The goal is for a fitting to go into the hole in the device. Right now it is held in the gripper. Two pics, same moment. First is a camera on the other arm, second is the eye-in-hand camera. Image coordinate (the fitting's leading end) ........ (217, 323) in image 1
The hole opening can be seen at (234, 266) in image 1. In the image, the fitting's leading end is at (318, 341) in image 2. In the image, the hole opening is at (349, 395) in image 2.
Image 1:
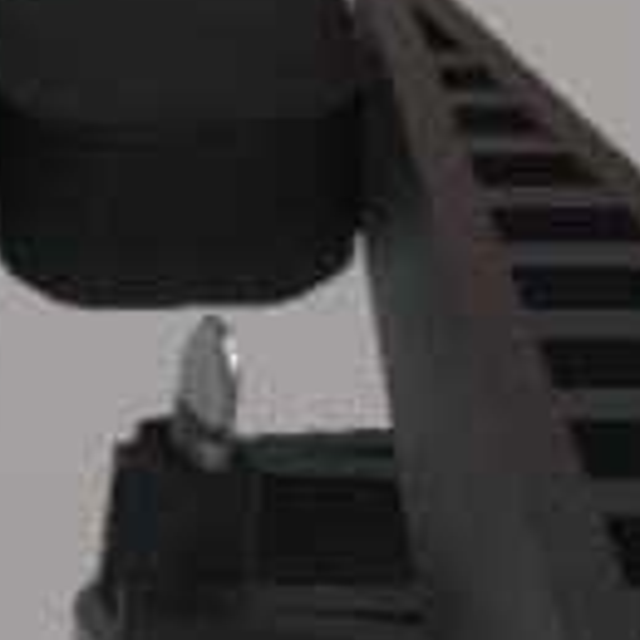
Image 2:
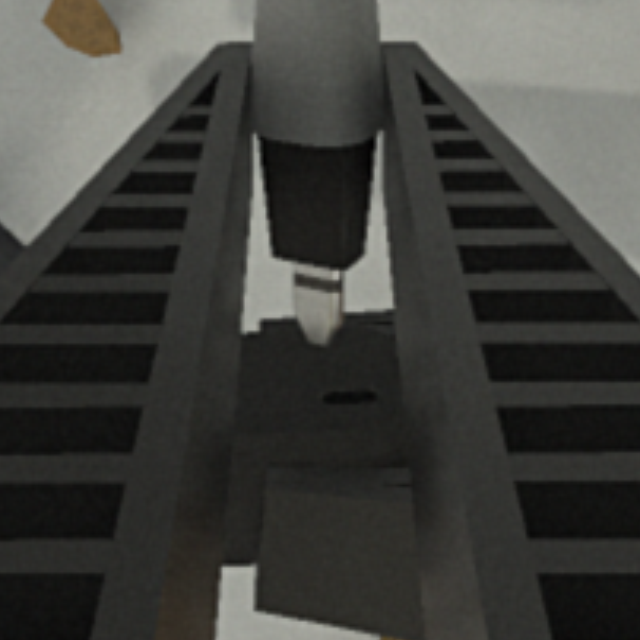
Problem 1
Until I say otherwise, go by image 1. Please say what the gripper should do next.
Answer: Swing the fitting's tail end 7° right and 4° farther from the camera, pivoting on its tip. Twist it 27° counterclockwise, as seen from its tail end. Move the fitting 1.2 mm right and 3.1 mm closer to the camera. Then push it straight in.
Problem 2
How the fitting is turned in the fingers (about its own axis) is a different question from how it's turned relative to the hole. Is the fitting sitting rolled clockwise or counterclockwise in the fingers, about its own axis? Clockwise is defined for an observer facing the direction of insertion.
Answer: Clockwise
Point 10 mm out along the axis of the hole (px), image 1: (232, 381)
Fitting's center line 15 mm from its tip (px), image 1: (192, 495)
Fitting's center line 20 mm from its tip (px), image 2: (317, 180)
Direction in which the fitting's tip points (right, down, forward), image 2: [0.01, 0.97, 0.23]
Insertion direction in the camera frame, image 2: [0.07, 0.94, 0.34]
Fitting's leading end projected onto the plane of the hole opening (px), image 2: (322, 392)
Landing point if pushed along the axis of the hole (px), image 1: (218, 243)
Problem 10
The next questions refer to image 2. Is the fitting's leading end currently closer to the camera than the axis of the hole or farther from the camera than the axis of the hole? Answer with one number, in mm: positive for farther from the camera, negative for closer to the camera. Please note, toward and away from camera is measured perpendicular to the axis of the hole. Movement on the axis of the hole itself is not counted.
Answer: 1.0
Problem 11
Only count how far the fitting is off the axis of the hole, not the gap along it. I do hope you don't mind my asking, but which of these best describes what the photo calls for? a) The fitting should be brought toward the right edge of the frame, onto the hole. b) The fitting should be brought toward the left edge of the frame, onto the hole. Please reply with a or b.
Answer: a
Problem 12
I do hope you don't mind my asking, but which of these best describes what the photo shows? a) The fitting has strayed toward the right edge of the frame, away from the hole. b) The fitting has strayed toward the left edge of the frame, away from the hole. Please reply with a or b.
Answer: b
